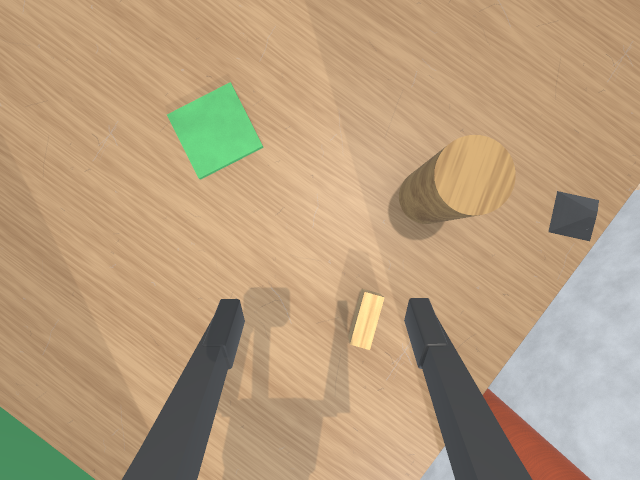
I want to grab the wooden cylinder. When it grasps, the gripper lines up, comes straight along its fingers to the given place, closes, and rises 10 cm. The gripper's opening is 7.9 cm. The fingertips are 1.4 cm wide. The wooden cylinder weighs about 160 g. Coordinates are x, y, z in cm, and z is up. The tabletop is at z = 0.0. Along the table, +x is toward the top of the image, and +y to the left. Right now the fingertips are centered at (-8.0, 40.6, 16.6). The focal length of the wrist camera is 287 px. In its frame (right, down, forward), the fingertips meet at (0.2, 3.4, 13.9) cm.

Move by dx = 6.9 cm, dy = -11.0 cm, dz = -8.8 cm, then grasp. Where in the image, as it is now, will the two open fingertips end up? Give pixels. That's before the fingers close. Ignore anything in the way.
(413, 196) and (514, 195)

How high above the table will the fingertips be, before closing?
7.8 cm

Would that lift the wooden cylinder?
Yes.

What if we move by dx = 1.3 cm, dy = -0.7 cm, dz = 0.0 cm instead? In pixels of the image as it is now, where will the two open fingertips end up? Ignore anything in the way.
(257, 284) and (420, 283)

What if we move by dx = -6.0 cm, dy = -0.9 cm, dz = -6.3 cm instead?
(280, 374) and (393, 374)

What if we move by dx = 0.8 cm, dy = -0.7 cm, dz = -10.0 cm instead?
(285, 272) and (380, 272)

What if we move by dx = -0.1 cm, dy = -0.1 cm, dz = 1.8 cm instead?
(231, 321) and (419, 321)

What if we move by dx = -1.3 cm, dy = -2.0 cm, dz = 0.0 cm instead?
(283, 336) and (447, 336)

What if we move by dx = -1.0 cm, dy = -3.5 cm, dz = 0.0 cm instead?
(315, 332) and (479, 331)

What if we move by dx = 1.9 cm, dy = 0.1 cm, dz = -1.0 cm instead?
(246, 269) and (398, 268)

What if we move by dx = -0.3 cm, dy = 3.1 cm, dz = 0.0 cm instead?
(178, 316) and (341, 315)
